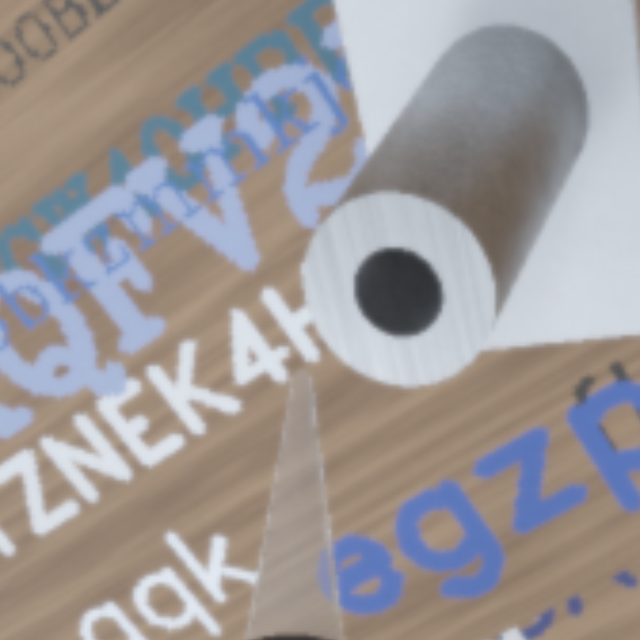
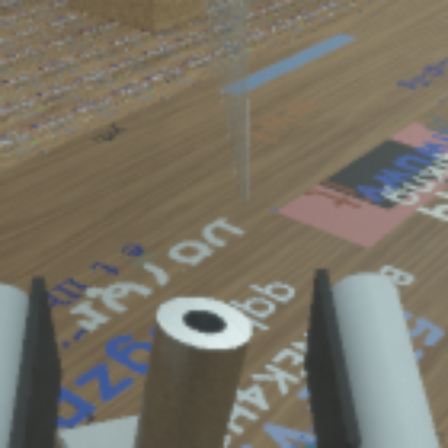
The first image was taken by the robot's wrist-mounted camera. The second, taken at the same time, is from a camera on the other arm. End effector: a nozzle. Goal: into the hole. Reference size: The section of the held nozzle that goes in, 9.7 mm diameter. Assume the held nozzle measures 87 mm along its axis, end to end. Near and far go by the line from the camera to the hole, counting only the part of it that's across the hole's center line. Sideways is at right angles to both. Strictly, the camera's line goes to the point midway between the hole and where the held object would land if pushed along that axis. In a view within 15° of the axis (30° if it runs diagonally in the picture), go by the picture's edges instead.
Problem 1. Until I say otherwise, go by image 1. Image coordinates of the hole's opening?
(398, 293)
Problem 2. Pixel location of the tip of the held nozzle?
(302, 377)
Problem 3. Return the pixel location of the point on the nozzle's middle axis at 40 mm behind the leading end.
(295, 617)
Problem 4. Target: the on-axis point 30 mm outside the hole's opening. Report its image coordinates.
(325, 414)
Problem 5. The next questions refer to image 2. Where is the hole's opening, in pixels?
(204, 321)
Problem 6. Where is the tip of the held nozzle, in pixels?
(245, 198)
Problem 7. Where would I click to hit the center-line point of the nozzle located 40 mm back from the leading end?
(227, 13)
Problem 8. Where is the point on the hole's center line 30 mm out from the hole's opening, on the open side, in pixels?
(227, 213)
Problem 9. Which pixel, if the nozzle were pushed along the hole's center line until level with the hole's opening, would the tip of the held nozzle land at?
(213, 340)
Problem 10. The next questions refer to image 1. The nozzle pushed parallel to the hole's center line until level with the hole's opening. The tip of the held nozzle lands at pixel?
(399, 224)
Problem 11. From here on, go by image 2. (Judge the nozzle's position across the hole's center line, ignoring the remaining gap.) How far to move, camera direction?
8 mm away from the camera.
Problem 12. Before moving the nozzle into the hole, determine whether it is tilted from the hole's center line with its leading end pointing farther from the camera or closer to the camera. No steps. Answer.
farther
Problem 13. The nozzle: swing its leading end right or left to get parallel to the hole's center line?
left
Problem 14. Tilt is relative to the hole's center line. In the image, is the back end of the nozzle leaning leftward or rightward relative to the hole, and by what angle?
Leftward, 16°
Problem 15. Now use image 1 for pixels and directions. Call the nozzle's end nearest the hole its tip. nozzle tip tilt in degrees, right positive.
-16
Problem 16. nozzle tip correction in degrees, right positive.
16
